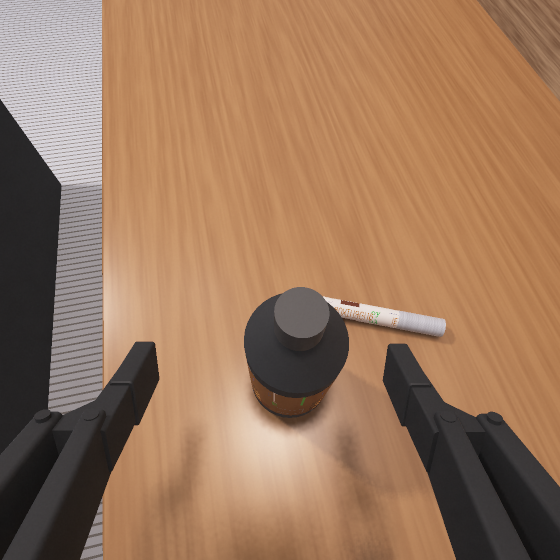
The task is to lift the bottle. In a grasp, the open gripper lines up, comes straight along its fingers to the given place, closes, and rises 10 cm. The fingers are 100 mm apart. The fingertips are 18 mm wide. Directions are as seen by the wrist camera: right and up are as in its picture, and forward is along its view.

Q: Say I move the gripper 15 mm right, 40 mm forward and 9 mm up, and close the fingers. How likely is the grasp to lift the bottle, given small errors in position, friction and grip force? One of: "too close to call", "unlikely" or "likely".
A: likely

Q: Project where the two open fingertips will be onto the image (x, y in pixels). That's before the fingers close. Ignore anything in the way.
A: (208, 328) and (391, 329)

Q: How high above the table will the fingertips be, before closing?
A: 125 mm

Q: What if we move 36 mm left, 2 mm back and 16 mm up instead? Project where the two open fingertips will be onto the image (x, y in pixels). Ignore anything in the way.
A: (73, 325) and (304, 327)

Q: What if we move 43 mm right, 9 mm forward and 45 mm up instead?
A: (256, 258) and (471, 261)

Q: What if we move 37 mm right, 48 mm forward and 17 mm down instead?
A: (251, 372) and (427, 374)

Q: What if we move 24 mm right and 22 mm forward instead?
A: (220, 351) and (419, 353)

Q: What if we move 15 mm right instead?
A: (191, 361) and (418, 362)

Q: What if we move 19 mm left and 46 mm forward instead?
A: (150, 343) and (328, 345)

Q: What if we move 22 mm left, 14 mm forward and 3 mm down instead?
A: (121, 360) and (331, 361)

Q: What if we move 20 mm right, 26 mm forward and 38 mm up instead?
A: (213, 275) and (409, 277)
